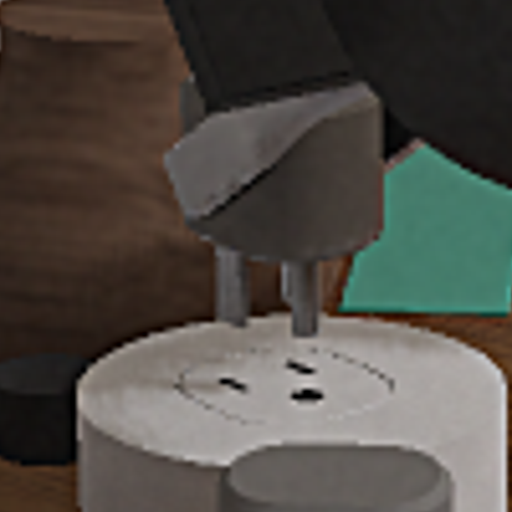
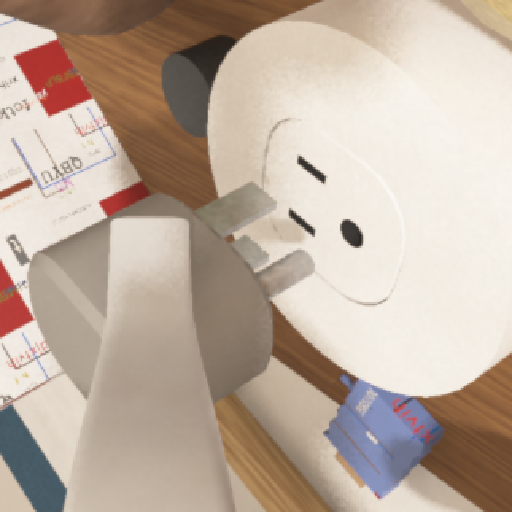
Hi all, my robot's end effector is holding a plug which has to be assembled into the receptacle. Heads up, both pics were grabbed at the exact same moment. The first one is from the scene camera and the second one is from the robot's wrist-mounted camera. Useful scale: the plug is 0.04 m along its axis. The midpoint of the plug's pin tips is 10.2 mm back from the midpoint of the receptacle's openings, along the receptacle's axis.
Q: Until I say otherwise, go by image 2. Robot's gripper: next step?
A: It's lined up and straight, so push it straight in.
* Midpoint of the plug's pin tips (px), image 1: x=284, y=324
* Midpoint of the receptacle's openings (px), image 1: x=285, y=385
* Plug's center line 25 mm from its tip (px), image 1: x=281, y=173
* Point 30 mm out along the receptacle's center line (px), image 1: x=282, y=205
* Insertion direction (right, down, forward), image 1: [0.00, 0.93, 0.37]
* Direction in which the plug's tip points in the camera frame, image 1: [0.00, 0.93, 0.37]
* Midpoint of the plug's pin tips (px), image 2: x=282, y=239
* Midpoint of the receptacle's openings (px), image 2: x=327, y=213
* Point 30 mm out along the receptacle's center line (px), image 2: x=187, y=292
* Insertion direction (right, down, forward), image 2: [0.81, -0.43, 0.40]
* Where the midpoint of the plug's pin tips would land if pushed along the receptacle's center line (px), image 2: x=327, y=213
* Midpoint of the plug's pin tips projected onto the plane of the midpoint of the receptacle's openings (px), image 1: x=285, y=385
